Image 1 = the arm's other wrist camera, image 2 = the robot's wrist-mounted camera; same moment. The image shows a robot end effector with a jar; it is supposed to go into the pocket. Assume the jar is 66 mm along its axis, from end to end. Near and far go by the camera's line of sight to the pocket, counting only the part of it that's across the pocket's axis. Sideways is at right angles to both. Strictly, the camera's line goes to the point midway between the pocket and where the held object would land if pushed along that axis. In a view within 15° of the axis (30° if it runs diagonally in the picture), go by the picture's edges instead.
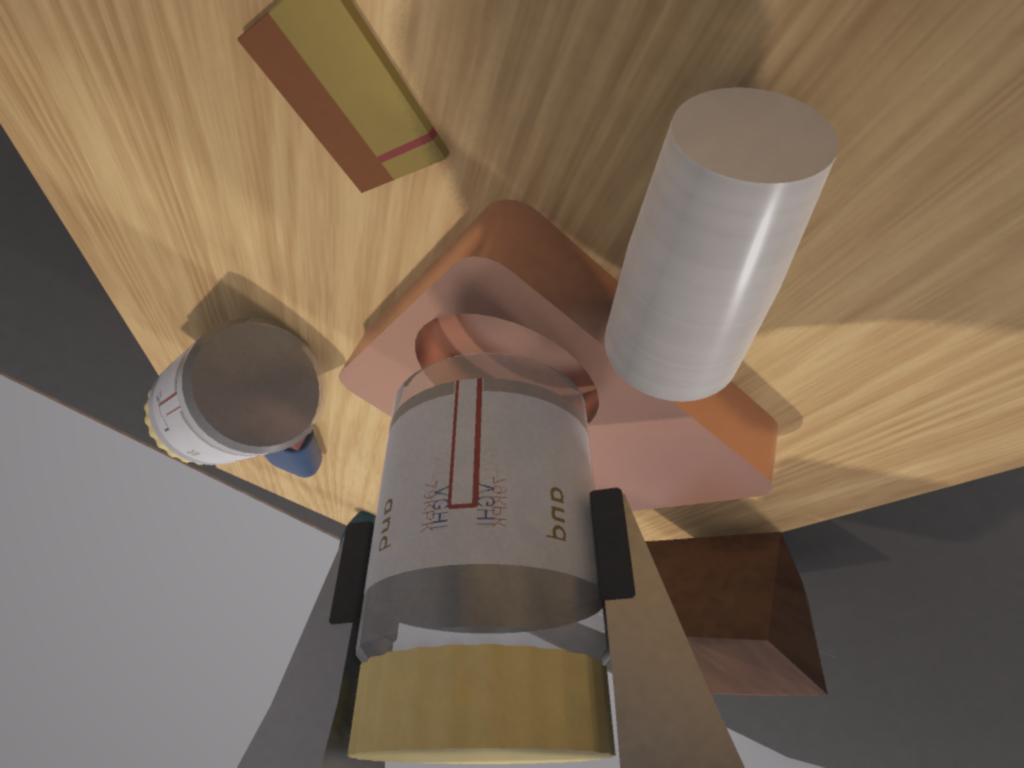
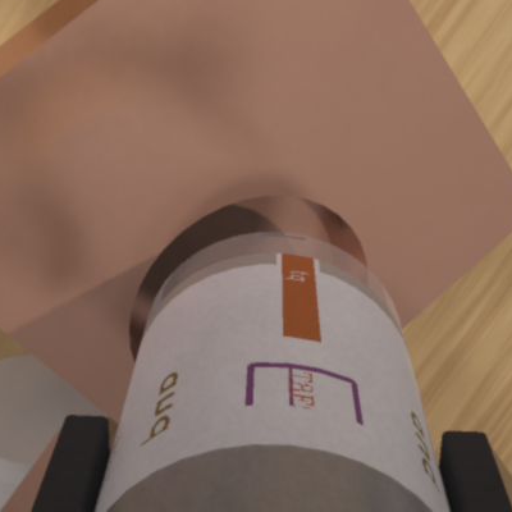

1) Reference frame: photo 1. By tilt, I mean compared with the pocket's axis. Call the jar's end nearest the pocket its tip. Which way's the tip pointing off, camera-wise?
Away from the camera.
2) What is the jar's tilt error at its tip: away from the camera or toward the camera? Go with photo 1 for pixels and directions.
The tip is off by 10° away from the camera.
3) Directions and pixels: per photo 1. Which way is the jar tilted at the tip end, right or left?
Left
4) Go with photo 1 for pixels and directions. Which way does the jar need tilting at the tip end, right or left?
Right
